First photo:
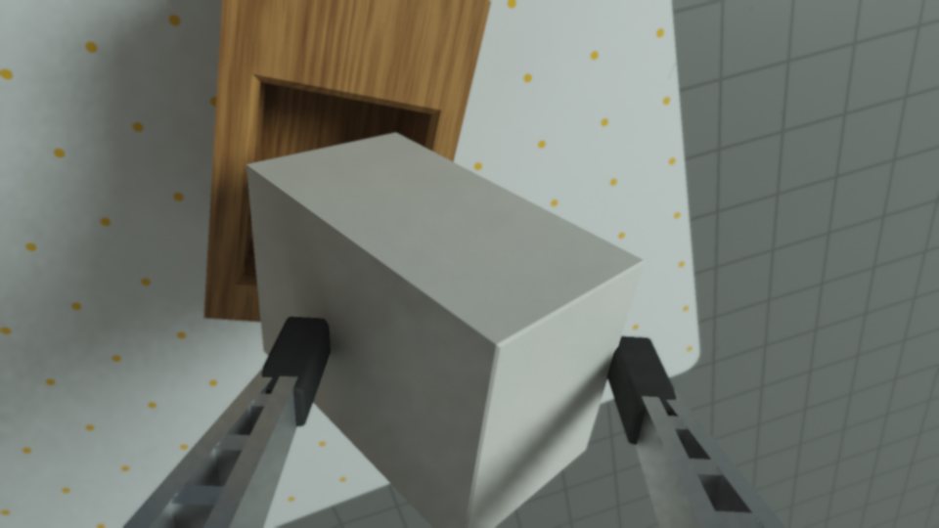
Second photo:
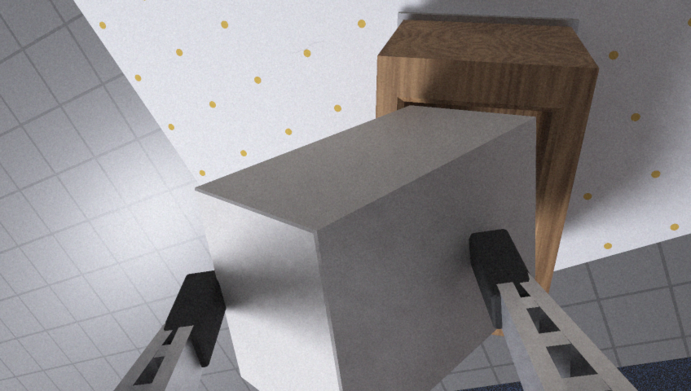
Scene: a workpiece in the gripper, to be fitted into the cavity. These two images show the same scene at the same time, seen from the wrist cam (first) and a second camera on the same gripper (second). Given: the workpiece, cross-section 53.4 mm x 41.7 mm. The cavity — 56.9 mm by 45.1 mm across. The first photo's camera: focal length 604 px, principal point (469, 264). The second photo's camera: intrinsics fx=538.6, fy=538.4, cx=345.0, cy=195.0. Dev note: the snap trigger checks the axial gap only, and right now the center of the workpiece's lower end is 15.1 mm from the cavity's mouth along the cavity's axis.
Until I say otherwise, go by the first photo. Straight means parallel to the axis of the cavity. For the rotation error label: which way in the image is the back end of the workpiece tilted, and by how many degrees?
Right, 31.6°
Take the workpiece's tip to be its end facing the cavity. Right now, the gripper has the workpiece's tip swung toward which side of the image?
Left
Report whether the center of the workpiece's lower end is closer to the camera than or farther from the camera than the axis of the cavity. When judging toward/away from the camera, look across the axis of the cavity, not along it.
Farther
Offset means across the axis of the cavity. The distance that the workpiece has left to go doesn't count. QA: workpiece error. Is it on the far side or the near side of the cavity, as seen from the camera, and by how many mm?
Far side, 6 mm
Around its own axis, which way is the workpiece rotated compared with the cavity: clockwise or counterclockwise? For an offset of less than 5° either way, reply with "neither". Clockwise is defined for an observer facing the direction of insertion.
Counterclockwise
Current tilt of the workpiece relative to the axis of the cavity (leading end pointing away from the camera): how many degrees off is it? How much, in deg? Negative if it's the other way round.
-6.6
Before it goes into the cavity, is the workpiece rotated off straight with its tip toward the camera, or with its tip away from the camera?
It's rotated with its tip toward the camera.
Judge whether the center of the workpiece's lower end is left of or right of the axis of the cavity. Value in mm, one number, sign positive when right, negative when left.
-3
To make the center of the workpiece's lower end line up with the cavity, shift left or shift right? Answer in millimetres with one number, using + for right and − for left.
3
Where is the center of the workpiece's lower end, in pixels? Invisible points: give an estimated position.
(328, 241)
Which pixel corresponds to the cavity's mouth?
(334, 199)
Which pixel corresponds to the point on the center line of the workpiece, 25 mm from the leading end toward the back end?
(386, 285)
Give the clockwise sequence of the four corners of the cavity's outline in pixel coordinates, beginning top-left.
(259, 83), (432, 115), (394, 293), (242, 279)
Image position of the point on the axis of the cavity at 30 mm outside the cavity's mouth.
(339, 247)
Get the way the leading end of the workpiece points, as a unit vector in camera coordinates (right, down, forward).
[-0.70, -0.45, 0.56]
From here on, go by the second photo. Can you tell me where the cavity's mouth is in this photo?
(466, 190)
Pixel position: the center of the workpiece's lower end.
(471, 196)
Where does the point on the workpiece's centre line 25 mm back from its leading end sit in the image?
(420, 227)
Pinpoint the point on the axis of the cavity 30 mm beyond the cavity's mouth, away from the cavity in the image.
(463, 238)
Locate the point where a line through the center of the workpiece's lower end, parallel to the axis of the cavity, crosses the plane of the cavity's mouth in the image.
(472, 174)
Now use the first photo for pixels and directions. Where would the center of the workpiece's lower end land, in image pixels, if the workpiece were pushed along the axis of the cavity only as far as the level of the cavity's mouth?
(326, 218)
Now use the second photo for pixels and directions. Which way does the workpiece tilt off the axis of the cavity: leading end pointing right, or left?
Right
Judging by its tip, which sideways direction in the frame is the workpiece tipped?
Right
